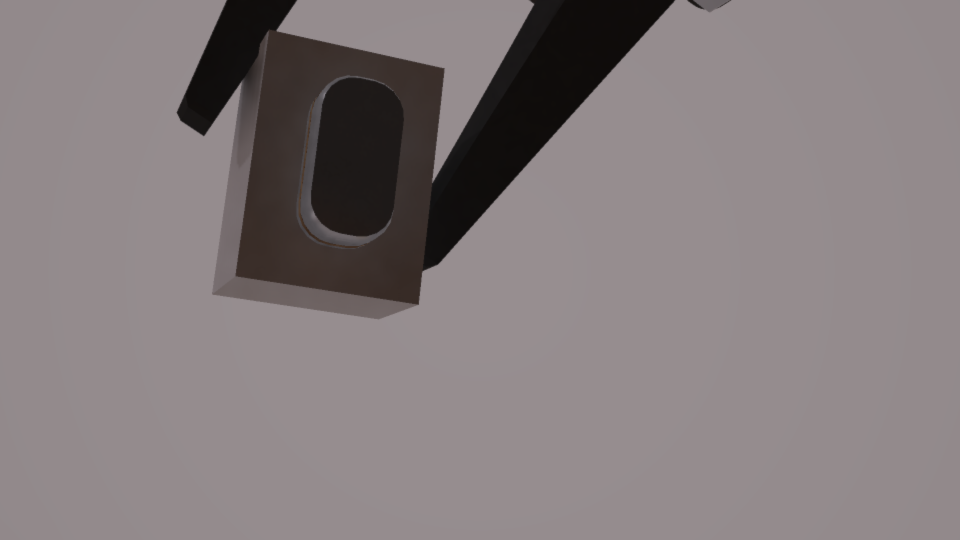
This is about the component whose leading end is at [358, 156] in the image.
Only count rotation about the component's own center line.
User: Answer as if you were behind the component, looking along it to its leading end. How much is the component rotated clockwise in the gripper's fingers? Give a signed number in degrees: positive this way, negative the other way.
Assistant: 24.5
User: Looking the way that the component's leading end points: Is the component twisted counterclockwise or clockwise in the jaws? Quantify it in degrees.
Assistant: 24.5° clockwise
